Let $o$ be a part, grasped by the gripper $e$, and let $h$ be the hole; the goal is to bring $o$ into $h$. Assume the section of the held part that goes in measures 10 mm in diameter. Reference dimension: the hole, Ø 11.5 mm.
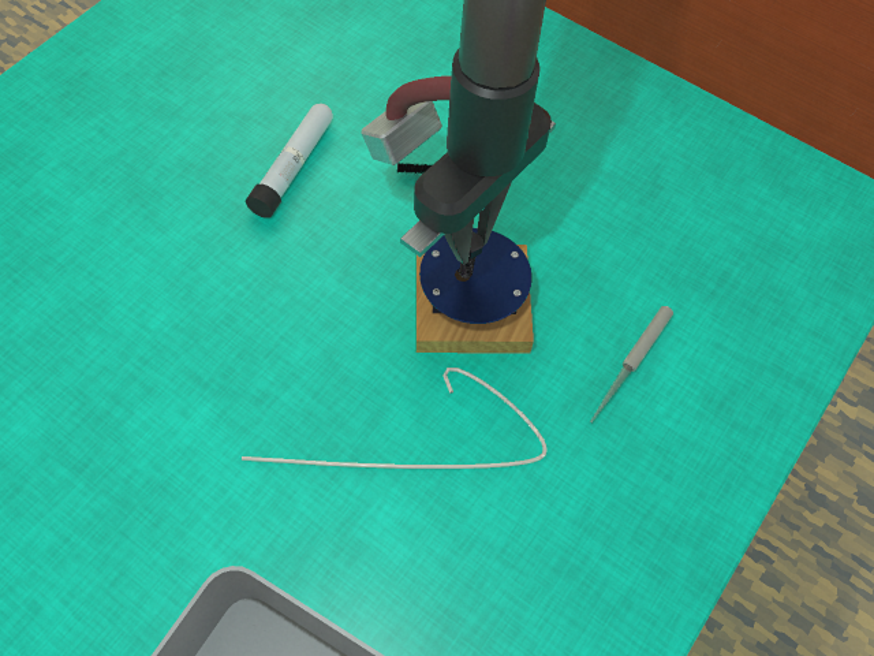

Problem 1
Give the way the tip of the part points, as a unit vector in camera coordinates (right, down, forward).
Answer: [-0.06, 0.45, 0.89]

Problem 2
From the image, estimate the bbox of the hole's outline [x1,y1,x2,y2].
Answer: [454, 268, 470, 281]

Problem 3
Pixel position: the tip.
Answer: [465, 272]

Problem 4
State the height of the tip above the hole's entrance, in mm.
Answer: 1

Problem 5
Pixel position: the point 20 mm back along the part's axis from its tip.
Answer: [468, 258]

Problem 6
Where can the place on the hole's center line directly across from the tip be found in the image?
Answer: [462, 273]

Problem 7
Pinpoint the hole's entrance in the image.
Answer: [462, 274]

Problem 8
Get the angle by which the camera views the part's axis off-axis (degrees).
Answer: 31

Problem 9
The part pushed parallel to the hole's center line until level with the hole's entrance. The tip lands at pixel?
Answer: [465, 273]
